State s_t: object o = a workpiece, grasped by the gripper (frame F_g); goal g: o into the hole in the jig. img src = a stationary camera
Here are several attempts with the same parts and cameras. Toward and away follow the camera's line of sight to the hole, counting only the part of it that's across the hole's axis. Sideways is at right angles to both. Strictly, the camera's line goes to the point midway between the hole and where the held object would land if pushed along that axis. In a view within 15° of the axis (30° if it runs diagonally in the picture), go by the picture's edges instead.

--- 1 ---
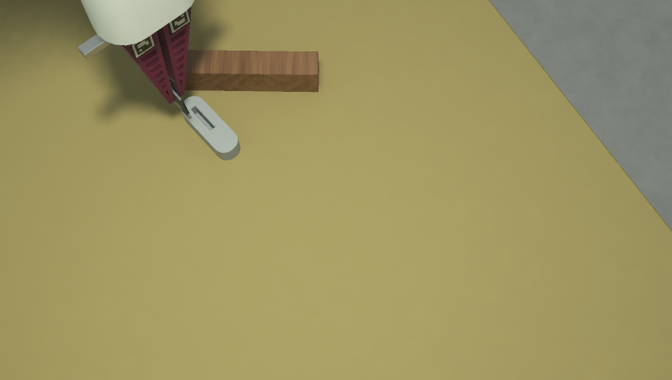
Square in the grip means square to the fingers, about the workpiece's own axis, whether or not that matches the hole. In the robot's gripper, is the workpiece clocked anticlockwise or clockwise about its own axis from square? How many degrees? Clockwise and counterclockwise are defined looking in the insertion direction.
0°
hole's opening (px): (202, 117)
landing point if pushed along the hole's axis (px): (183, 112)

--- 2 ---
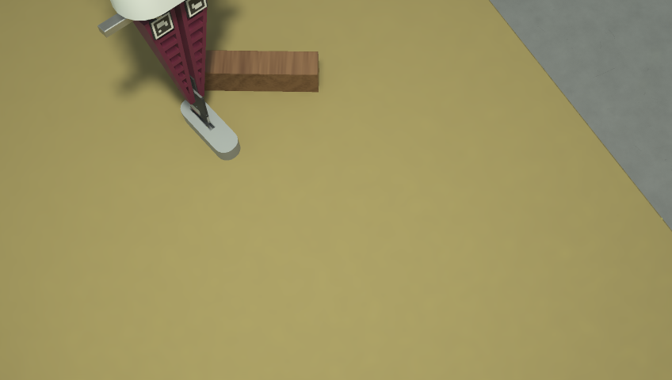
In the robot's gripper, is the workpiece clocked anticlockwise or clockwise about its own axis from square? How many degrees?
0°
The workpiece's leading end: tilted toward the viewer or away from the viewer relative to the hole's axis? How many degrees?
toward, 11°
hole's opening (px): (202, 117)
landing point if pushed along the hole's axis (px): (200, 115)

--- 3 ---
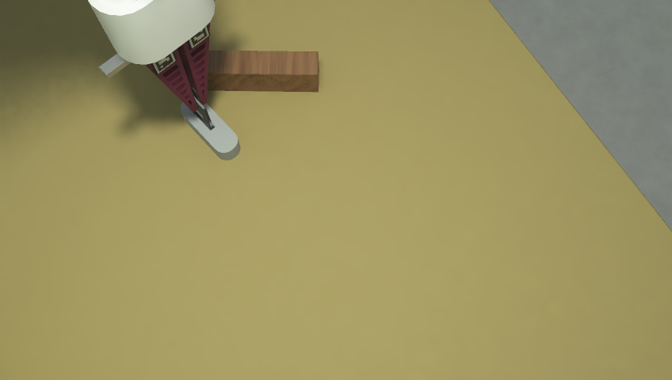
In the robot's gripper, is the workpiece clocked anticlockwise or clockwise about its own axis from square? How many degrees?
0°
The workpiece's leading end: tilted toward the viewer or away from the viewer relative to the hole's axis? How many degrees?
0°
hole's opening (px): (202, 117)
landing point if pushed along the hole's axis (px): (203, 118)

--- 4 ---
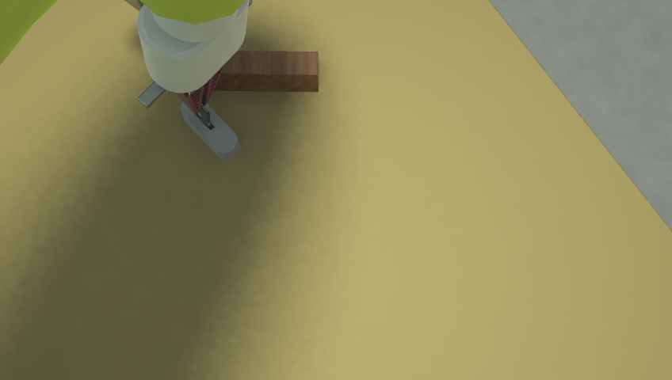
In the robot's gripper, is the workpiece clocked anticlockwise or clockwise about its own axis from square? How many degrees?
clockwise, 13°
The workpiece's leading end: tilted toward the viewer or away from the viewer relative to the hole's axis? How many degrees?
away, 11°
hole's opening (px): (202, 117)
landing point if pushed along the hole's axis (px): (200, 116)

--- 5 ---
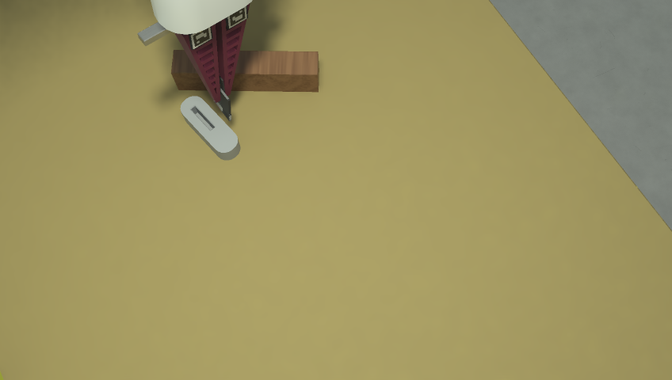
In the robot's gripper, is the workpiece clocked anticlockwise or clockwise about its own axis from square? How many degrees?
clockwise, 2°
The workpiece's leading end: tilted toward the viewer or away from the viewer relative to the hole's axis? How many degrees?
toward, 2°
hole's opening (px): (202, 117)
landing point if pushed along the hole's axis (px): (222, 112)

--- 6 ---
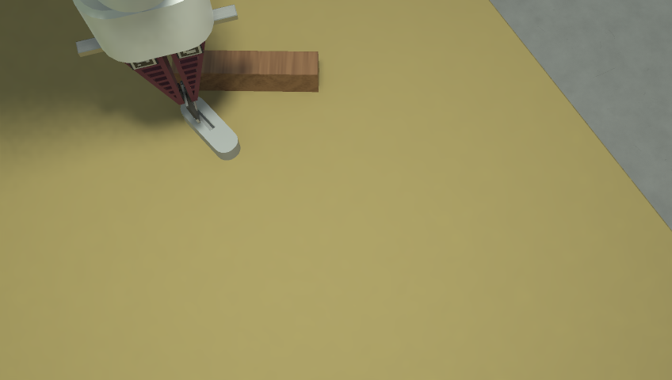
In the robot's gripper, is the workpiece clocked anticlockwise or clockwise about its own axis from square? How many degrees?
0°
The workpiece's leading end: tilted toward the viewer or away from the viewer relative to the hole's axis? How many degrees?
away, 1°
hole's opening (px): (202, 117)
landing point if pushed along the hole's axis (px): (200, 119)

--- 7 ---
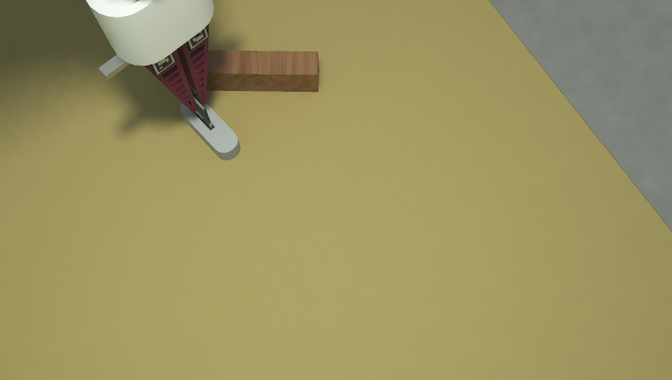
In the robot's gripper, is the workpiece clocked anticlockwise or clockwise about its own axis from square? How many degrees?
0°
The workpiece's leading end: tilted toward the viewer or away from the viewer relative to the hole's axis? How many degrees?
0°
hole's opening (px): (202, 117)
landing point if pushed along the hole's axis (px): (202, 117)
